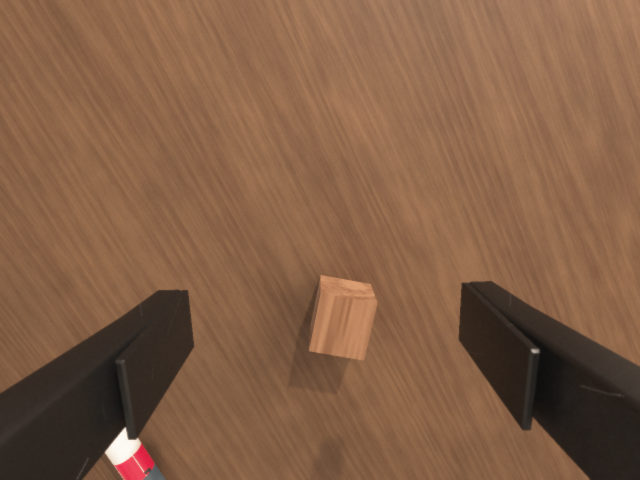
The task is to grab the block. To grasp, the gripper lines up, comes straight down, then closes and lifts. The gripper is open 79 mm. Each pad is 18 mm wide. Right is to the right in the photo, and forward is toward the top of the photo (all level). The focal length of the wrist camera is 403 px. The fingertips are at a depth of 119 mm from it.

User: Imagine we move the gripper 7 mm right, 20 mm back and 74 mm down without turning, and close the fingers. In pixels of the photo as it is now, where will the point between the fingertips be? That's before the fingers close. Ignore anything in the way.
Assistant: (337, 291)

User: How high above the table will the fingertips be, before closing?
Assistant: 13 mm

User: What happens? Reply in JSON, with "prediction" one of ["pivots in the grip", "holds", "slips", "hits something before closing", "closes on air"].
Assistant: {"prediction": "holds"}

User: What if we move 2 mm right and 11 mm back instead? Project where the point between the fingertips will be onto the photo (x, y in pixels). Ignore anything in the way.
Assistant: (331, 349)

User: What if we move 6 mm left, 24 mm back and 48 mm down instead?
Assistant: (309, 320)

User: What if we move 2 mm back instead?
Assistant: (325, 319)

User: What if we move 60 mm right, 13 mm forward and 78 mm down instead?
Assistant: (449, 222)

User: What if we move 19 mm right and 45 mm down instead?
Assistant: (370, 269)

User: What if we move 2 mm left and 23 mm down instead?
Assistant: (317, 287)

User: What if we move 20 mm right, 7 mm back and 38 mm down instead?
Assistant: (375, 291)

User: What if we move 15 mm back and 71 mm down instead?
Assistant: (323, 282)
